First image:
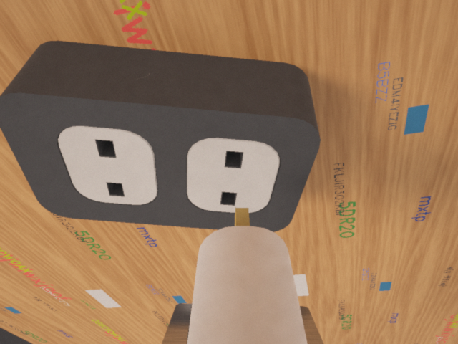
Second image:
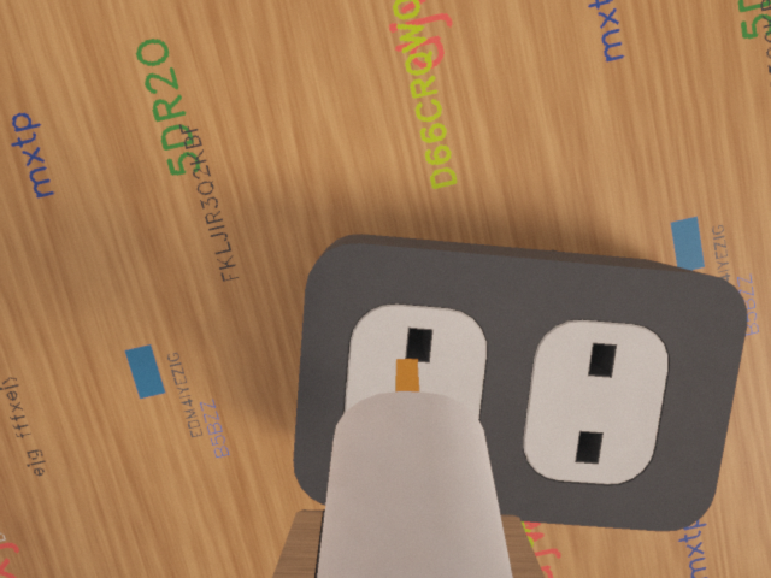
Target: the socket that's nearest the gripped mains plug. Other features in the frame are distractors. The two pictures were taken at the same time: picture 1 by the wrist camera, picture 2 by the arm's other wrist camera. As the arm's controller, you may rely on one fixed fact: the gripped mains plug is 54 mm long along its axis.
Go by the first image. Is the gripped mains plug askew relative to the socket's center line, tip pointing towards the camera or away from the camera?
away
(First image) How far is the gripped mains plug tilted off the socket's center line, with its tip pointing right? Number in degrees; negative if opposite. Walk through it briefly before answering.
Tip at (240, 242)
30 mm back along its center line: (242, 319)
If it were straight, that would be at (238, 339)
The difference has a component of 2.8 px right
At about 3.8 px/mm, that's 2.8 / 3.8 = 0.7 mm
Its tail end leans asin(0.7 / 30) = 1° that way, so its tip points left
Final answer: -1
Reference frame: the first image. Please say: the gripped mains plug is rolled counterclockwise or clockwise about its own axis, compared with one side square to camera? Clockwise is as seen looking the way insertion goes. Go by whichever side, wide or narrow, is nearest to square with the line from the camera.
clockwise
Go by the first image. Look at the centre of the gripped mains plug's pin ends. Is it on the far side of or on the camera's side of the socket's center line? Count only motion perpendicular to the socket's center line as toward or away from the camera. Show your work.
The first image: tip at (240, 242), socket at (230, 180)
The second image: tip at (403, 416), socket at (414, 389)
Let g be the gap along the axis, d the offset away from the first image's camera, and s the offset to the right in the first image
s ≈ 3.8 mm
In the first image it looks 20.3 mm out along the axis: 0.76 g + 0.65 d - 0.01 s = 20.3
In the second image it looks 4.6 mm out along the axis: 0.33 g - 0.92 d - 0.2 s = 4.6
Solving: g = 24.3 mm, d = 2.9 mm
Final answer: far side
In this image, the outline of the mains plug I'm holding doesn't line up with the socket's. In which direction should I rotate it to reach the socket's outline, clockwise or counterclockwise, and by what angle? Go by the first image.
Clockwise, 4°.
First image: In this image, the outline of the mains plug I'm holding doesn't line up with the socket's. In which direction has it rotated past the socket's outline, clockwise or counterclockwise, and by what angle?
Counterclockwise, 4°.
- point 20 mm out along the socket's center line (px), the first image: (229, 226)
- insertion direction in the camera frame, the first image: [0.04, -0.74, 0.67]
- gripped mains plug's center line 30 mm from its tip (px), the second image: (407, 546)
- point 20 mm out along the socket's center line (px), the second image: (421, 421)
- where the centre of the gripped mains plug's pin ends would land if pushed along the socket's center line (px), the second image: (398, 378)
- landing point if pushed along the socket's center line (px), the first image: (241, 185)
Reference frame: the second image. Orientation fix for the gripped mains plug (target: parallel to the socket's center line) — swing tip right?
no
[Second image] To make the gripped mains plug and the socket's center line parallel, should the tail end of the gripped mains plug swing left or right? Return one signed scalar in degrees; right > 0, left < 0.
5
